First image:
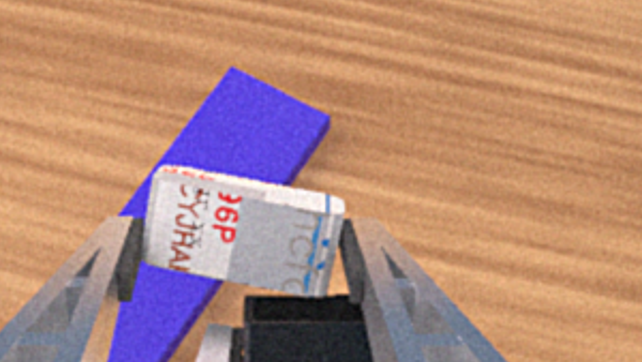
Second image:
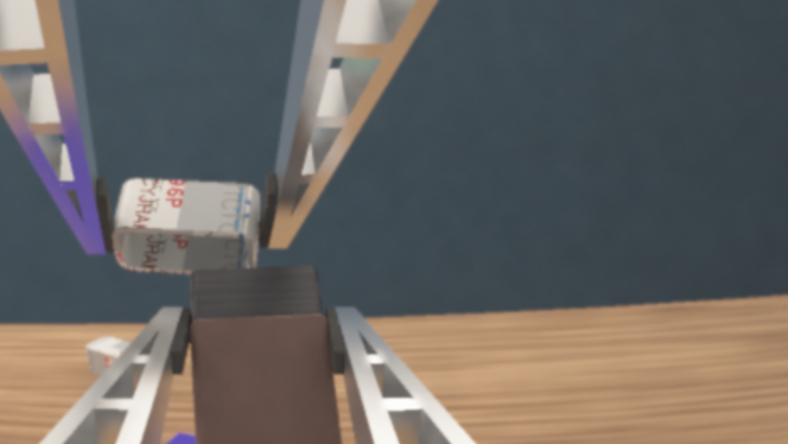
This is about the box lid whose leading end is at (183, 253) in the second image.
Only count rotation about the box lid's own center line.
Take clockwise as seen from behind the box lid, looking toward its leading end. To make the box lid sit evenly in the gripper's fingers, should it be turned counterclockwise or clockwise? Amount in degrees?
counterclockwise, 4.9 deg
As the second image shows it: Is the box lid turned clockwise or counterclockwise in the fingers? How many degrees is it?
counterclockwise, 4.9 deg
